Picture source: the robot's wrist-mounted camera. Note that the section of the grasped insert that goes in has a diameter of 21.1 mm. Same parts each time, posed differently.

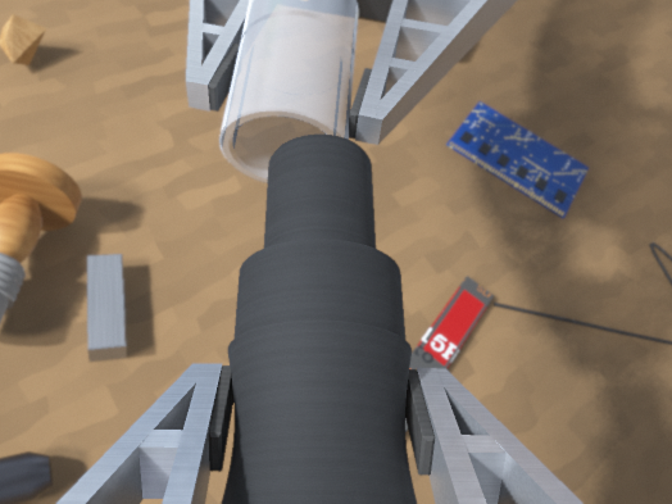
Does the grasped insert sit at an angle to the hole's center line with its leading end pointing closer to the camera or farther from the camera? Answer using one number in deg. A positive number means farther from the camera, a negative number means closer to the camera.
0
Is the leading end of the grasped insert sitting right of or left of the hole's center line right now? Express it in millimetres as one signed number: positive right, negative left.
7.9
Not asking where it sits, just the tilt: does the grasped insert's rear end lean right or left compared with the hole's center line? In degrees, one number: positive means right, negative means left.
5
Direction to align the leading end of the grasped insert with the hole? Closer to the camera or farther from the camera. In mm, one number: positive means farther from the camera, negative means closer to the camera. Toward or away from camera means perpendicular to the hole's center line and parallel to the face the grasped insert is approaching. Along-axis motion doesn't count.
1.2
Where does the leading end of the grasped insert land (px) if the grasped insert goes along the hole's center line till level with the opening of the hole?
x=321, y=153

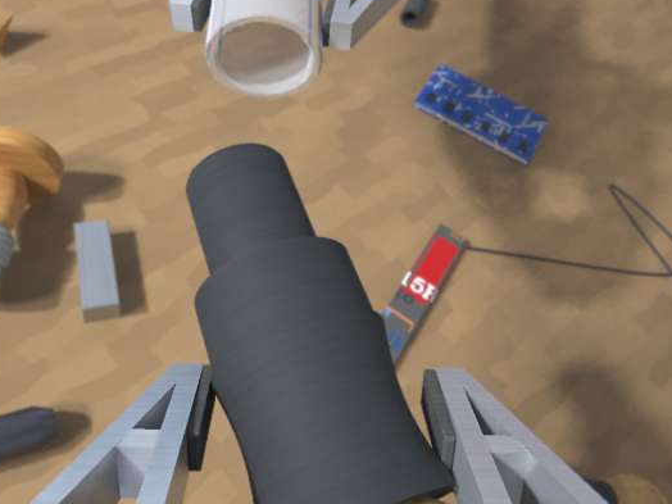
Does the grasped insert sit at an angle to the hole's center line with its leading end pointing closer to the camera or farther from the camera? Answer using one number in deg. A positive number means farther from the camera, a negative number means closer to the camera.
4
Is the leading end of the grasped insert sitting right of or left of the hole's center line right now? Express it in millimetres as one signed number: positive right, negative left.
-4.1
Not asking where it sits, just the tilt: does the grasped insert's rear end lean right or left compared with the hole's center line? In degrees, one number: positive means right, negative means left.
20
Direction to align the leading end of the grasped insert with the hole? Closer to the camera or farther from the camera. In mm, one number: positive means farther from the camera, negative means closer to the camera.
-1.8
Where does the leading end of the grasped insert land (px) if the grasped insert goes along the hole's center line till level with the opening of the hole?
x=245, y=64

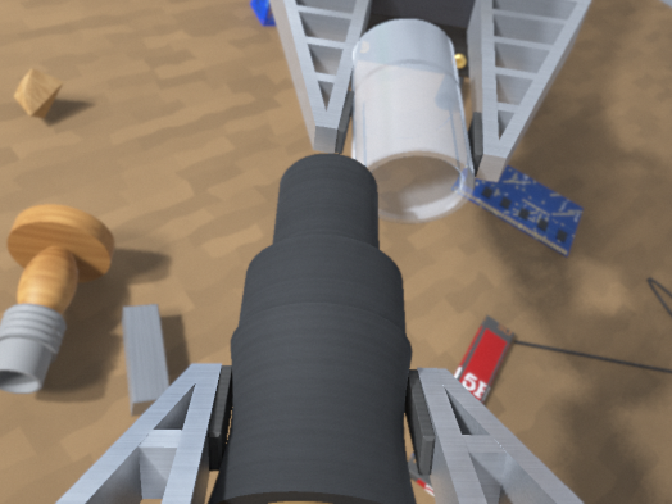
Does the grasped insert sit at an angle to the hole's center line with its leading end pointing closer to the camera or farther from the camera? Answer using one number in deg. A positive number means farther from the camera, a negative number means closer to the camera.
6
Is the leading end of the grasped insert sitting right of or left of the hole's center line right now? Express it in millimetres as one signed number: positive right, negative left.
-18.4
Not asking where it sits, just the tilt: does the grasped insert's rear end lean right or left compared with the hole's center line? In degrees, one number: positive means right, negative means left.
-1
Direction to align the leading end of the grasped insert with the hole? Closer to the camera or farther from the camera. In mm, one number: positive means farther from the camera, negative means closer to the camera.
5.2
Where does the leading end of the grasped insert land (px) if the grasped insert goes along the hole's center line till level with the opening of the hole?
x=328, y=178

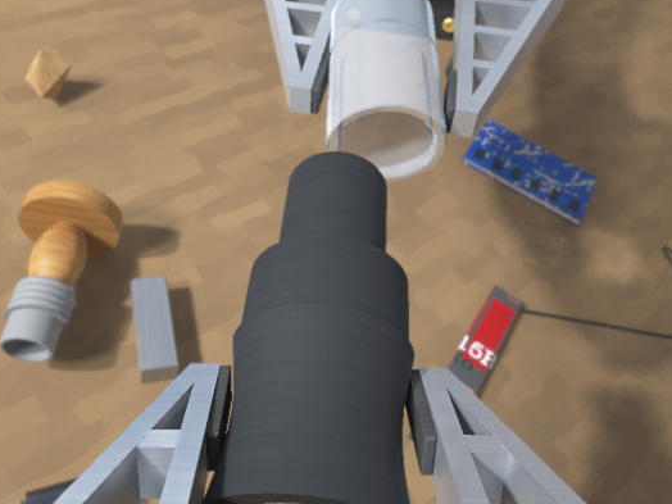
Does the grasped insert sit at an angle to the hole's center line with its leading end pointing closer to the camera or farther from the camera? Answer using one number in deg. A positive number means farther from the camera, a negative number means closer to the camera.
6
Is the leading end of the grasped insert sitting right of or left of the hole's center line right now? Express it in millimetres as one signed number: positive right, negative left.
-10.7
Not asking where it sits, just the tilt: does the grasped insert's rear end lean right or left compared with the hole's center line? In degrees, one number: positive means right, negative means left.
-3
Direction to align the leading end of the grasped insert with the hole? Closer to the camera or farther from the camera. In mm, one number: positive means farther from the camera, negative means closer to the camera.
0.9
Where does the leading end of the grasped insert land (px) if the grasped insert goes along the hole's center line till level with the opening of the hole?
x=338, y=145

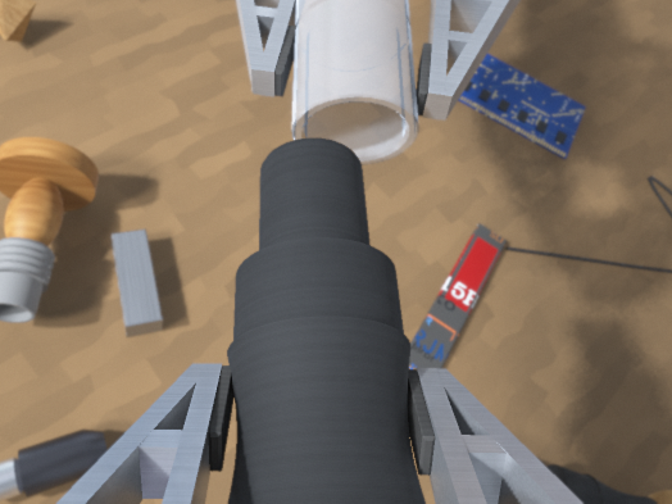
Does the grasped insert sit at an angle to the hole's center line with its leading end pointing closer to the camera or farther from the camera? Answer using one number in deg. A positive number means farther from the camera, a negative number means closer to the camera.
7
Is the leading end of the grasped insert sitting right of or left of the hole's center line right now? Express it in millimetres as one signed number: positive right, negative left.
-9.2
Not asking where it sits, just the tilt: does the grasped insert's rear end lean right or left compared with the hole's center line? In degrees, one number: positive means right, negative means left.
3
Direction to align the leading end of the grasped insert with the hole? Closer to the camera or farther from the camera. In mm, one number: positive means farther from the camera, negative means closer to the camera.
-0.5
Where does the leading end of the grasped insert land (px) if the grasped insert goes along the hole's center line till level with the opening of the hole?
x=311, y=136

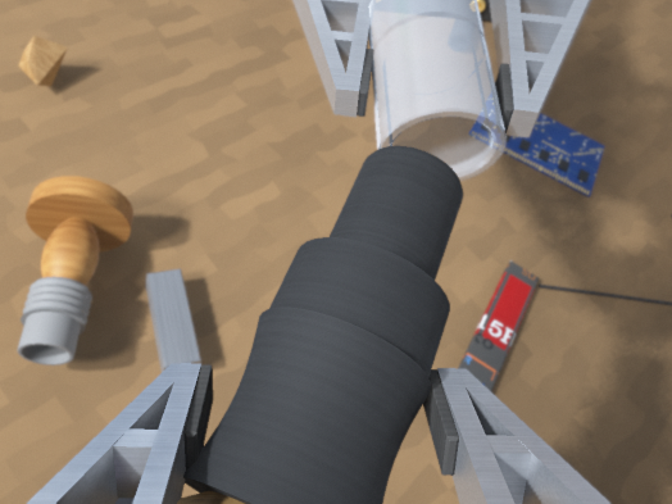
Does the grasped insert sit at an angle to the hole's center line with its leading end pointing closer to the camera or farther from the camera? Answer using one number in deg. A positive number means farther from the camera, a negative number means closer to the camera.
6
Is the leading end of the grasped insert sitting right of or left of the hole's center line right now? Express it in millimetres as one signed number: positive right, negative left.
-6.5
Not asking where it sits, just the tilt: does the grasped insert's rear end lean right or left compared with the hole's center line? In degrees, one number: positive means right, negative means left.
-22
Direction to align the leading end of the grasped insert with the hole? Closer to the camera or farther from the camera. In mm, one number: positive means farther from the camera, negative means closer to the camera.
3.2
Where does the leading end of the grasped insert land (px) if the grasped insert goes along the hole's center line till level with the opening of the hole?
x=409, y=146

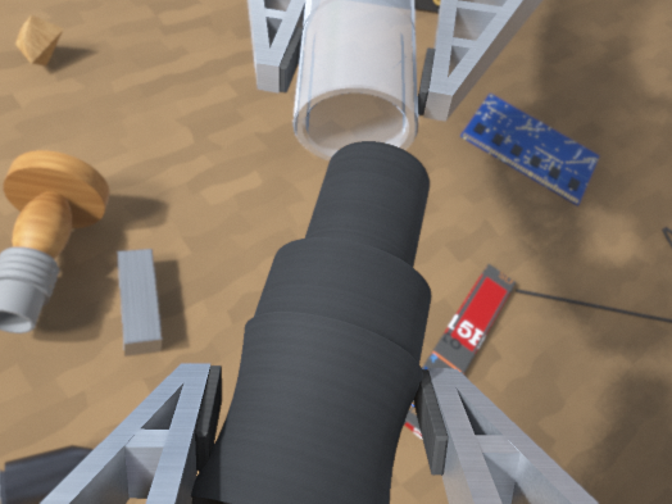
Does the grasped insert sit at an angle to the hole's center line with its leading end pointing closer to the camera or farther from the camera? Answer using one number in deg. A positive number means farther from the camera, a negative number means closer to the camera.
2
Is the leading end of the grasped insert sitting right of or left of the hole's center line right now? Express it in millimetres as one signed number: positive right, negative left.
5.2
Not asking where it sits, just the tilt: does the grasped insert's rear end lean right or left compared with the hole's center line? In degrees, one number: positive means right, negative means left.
-12
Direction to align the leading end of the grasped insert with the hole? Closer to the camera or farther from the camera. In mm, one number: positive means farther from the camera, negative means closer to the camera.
-0.7
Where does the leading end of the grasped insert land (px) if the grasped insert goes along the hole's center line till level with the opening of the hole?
x=379, y=131

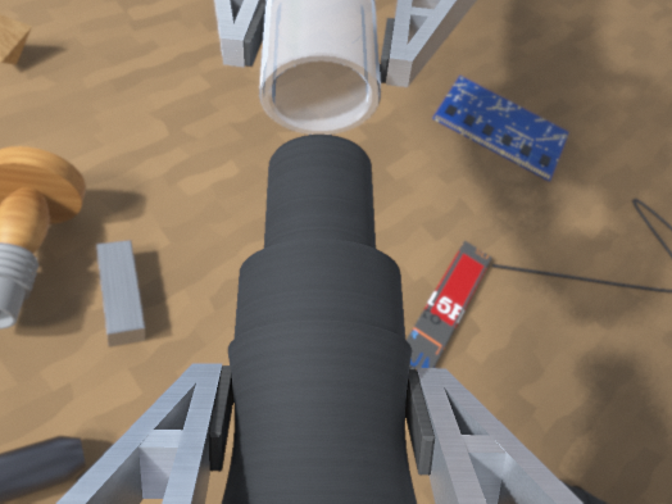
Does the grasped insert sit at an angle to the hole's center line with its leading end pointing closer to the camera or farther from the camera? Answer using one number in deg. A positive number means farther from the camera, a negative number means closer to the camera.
0
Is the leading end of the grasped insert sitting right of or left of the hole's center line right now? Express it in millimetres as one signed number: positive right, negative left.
0.0
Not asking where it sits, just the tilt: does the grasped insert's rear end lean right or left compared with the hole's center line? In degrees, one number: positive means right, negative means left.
0
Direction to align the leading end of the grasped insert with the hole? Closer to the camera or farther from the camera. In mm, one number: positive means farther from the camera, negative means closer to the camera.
0.0
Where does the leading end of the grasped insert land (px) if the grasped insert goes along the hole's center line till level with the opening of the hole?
x=320, y=98
